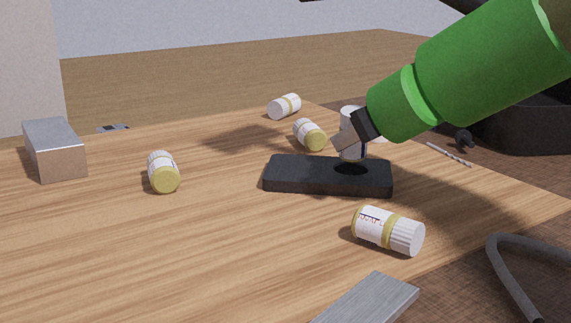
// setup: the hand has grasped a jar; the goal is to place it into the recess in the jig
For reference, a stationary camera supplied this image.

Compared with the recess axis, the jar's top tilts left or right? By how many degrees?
left, 1.0°
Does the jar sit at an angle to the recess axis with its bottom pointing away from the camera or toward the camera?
away
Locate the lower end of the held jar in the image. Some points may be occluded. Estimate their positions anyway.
(352, 157)
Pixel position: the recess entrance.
(351, 168)
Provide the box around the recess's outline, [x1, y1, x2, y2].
[334, 162, 367, 174]
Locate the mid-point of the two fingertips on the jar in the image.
(345, 139)
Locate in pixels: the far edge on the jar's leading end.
(352, 151)
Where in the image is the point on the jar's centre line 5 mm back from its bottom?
(352, 151)
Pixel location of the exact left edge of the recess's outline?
(334, 167)
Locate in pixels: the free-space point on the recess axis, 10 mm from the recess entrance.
(351, 155)
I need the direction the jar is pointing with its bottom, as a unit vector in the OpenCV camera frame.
[0.03, 0.85, 0.53]
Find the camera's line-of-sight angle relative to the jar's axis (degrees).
58.6°
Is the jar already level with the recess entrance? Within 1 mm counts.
no
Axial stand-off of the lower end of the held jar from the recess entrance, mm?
8.3 mm
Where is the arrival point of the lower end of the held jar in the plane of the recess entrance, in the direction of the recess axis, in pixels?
(351, 167)
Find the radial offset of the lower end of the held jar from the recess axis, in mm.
2.2 mm
